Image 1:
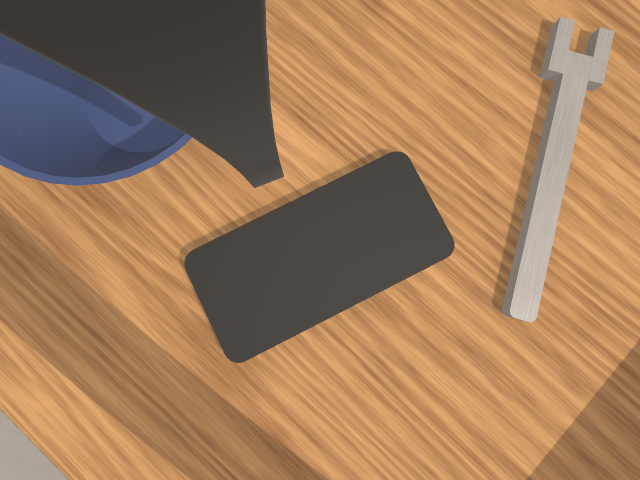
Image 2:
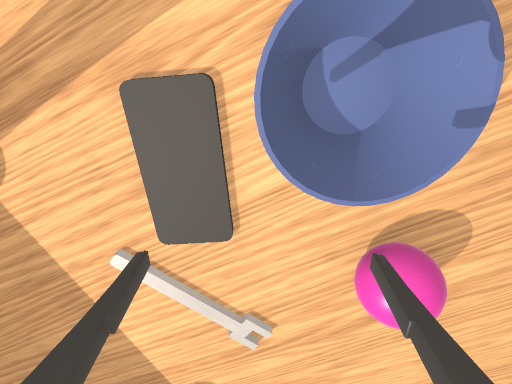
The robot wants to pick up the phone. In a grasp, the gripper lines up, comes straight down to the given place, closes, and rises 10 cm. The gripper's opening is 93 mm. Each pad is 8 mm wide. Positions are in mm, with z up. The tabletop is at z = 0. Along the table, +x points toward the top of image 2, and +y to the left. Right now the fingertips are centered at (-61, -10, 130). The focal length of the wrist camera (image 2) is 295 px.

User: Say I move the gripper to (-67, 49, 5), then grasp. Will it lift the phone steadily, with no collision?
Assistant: Yes

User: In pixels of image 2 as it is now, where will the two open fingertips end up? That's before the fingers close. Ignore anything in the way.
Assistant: (129, 166) and (243, 167)

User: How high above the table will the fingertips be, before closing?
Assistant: 5 mm
